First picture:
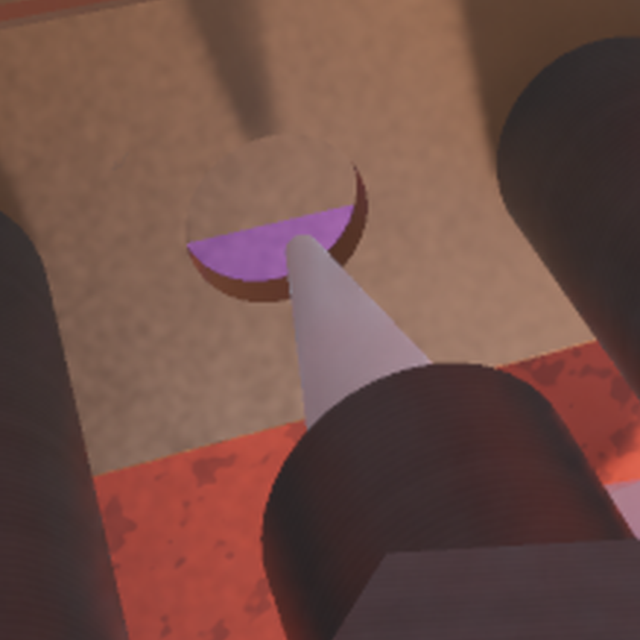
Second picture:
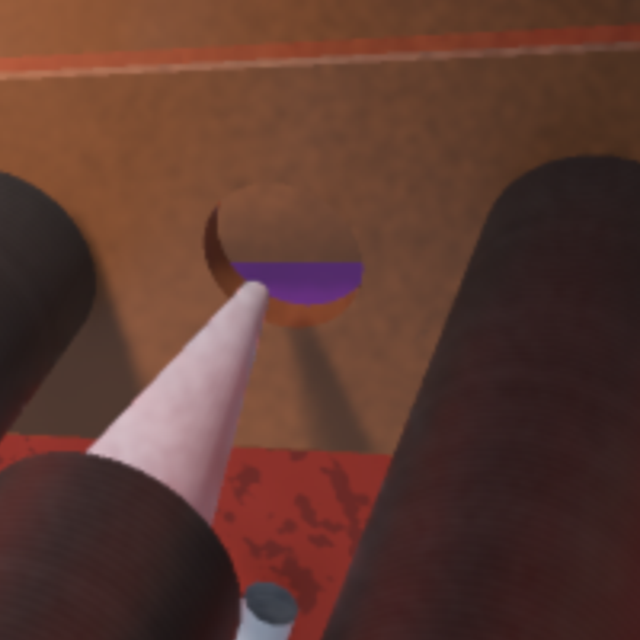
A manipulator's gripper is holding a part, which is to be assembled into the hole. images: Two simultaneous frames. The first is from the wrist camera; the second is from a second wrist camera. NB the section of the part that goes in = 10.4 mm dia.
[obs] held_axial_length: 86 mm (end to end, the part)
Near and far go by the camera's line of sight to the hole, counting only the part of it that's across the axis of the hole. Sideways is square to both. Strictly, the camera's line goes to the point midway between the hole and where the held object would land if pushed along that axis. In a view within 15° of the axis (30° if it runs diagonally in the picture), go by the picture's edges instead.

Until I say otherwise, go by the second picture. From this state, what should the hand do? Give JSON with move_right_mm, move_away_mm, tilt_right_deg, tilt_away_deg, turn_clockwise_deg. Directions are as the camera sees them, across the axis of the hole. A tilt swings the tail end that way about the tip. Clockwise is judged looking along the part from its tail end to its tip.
{"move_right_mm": 0.3, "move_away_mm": -0.4, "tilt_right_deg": -1, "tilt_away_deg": 0, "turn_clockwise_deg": 0}
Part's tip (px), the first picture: [301, 249]
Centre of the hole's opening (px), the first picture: [278, 219]
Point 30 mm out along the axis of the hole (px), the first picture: [391, 462]
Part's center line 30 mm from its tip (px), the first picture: [421, 505]
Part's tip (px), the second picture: [255, 294]
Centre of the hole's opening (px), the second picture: [281, 256]
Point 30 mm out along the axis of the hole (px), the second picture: [140, 505]
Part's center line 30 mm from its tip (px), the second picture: [106, 566]
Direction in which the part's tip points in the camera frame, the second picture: [0.39, -0.39, 0.83]
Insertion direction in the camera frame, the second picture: [0.40, -0.38, 0.83]
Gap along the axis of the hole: 0.51 cm
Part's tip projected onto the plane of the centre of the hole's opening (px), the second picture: [275, 258]
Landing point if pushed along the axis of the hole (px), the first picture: [284, 215]
